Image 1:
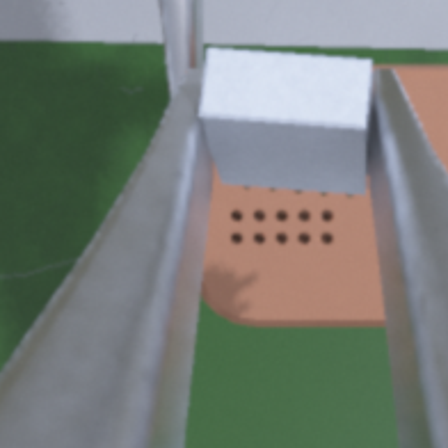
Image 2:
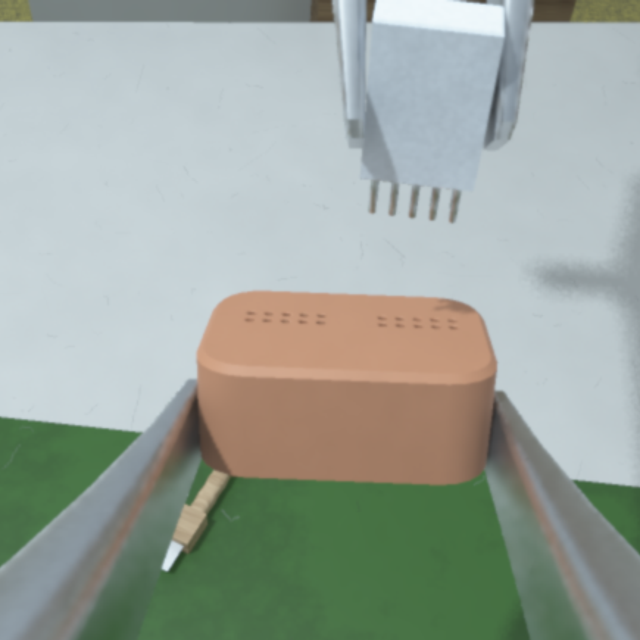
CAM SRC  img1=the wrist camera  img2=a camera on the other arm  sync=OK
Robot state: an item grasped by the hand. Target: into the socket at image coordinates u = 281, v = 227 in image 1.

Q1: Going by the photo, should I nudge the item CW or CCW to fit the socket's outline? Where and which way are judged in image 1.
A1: Nudge it 5° CCW.

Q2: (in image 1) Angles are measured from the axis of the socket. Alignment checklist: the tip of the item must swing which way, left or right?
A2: left

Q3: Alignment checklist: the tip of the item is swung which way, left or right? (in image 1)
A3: right

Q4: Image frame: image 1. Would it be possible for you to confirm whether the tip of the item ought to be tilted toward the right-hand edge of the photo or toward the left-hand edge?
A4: It ought to be tilted toward the left-hand edge.

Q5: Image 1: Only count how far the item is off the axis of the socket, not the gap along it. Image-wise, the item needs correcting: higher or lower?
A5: Lower

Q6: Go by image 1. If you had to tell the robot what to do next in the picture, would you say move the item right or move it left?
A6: I'd say move it left.

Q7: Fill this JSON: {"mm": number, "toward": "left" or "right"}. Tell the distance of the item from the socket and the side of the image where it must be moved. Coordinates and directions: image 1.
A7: {"mm": 2.4, "toward": "left"}

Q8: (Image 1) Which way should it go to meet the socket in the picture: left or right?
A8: Left

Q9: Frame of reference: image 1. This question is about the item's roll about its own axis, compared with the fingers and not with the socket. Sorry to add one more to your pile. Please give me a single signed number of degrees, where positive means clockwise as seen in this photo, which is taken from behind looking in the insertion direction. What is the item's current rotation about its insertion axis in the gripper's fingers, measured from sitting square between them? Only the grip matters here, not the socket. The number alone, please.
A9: 6

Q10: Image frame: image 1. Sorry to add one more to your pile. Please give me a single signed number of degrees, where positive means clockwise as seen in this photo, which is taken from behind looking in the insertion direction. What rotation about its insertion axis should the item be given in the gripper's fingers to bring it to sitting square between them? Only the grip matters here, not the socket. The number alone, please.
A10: -6

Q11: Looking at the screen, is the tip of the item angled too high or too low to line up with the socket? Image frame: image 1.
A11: Too low

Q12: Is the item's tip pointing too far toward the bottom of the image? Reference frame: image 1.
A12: Yes

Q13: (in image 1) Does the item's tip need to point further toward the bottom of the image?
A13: No
